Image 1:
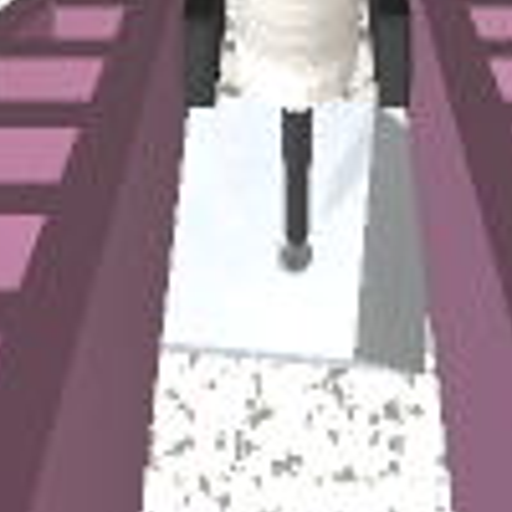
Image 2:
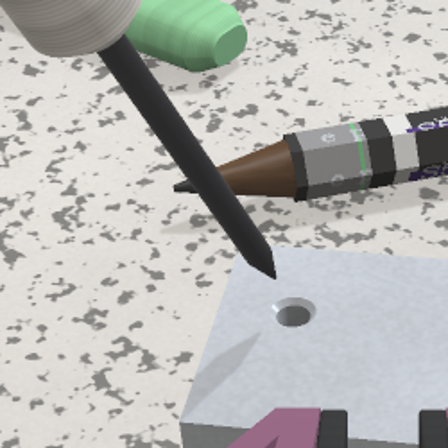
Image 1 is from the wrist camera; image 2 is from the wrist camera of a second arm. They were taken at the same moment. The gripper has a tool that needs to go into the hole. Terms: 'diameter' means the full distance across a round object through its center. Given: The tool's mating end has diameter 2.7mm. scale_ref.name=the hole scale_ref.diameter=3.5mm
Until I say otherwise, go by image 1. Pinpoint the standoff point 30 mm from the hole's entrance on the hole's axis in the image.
(194,211)

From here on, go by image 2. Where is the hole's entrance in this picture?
(293,311)

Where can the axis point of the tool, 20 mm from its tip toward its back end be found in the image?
(189,155)

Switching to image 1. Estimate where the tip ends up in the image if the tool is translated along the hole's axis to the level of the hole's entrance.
(309,252)

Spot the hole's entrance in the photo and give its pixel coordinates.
(295,253)

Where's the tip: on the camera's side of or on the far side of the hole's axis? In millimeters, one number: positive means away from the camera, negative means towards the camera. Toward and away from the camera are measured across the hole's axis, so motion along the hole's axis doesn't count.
-1.5

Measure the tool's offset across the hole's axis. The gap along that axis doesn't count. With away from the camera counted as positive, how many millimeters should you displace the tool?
1.5 mm

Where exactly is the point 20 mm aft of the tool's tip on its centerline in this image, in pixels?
(297,160)

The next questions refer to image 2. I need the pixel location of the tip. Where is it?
(274,277)

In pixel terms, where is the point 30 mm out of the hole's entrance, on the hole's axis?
(275,48)

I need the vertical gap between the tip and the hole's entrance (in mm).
4.4

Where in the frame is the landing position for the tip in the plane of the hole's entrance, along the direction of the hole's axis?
(277,311)

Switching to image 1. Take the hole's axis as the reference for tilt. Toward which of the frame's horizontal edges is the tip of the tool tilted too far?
Toward the bottom edge

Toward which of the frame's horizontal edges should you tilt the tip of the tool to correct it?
Toward the top edge

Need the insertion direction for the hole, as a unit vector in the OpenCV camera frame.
[0.31, 0.34, 0.89]

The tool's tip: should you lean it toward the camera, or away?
toward

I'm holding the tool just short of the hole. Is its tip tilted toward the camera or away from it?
Away from the camera.

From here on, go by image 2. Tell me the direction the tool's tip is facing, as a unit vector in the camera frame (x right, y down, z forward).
[0.31, 0.46, 0.83]

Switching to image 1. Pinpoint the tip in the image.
(297,247)
